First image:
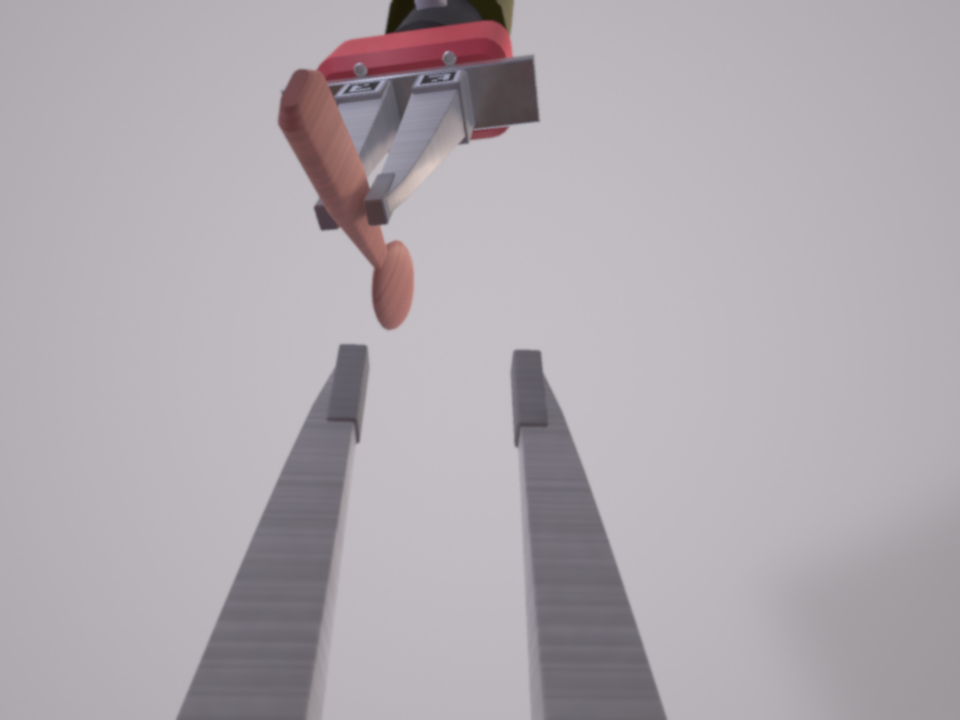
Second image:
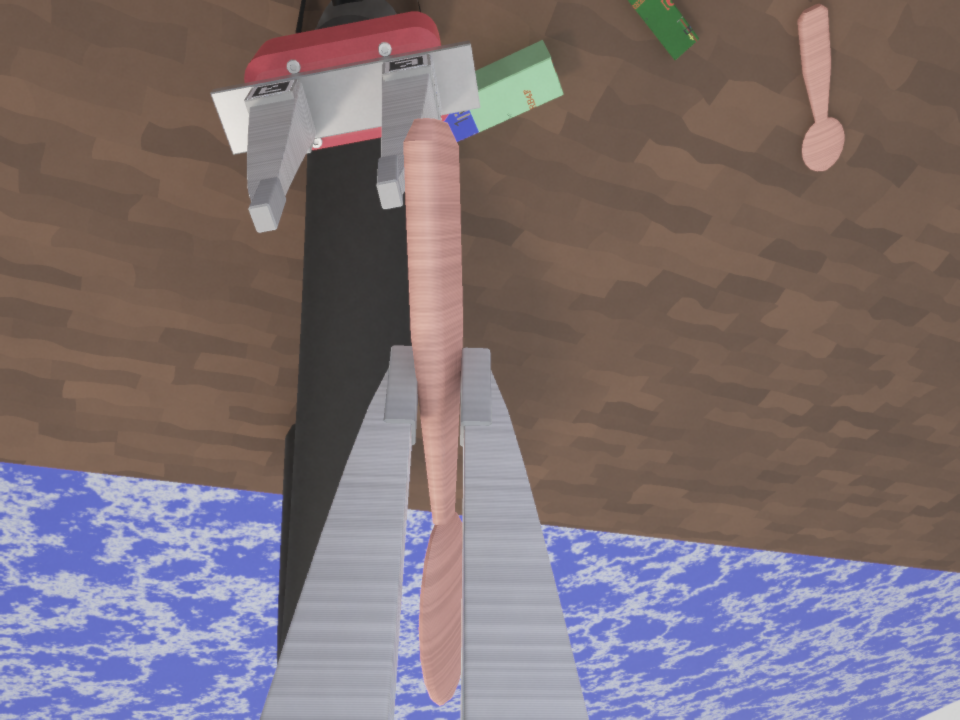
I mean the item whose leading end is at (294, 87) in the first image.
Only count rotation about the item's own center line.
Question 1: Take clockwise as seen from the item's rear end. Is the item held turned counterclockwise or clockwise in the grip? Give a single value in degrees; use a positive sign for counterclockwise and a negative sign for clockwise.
19

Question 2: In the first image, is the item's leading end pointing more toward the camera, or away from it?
toward
